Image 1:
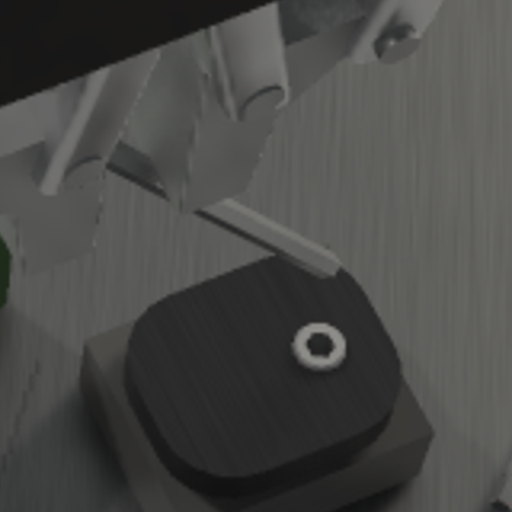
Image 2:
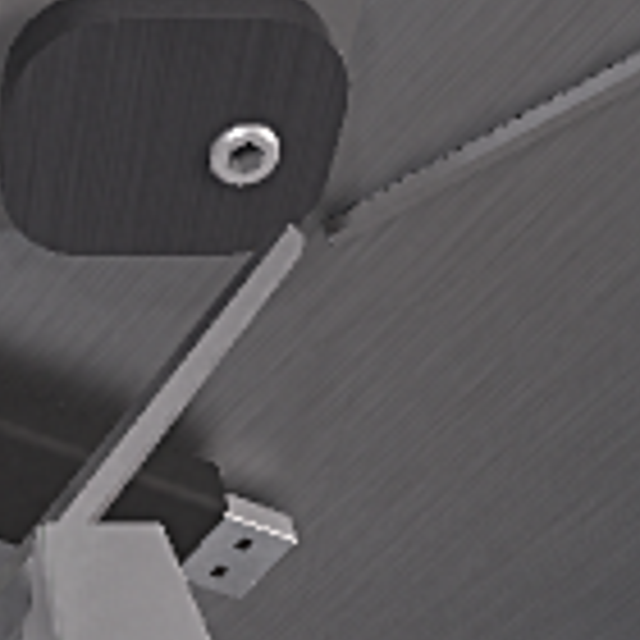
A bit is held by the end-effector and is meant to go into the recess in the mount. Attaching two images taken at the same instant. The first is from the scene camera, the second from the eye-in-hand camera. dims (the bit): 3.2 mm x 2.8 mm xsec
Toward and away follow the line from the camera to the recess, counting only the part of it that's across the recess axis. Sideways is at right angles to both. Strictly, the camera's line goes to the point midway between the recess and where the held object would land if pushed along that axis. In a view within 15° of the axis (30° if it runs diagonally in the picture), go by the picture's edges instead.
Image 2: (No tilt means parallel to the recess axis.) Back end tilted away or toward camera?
toward
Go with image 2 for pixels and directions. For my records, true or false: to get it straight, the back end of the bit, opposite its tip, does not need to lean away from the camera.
False
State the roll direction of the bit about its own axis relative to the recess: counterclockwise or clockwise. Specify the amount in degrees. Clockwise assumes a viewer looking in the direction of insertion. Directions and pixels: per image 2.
Unclear from this view: probably between 6.0 degrees clockwise and 23.0 degrees counterclockwise. I'd look again from closer, or from another side.
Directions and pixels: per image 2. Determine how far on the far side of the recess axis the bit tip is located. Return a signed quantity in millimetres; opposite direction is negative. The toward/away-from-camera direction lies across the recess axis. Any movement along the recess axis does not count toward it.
-2.1
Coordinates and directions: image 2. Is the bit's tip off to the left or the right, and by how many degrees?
The right, 29.4°
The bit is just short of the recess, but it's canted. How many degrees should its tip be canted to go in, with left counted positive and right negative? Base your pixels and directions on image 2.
+29.4°
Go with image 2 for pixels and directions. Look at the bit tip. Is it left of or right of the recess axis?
right
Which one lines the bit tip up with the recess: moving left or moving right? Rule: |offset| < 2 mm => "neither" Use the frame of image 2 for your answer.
neither
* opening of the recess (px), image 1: [320, 345]
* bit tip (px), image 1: [328, 265]
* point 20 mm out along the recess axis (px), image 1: [342, 266]
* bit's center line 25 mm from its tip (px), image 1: [239, 220]
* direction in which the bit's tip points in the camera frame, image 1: [0.51, 0.21, 0.83]
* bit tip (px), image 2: [288, 239]
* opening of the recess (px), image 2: [245, 158]
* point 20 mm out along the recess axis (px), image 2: [292, 289]
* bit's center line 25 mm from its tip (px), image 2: [166, 396]
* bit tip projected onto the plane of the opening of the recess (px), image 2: [250, 136]
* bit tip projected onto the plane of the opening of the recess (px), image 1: [311, 328]
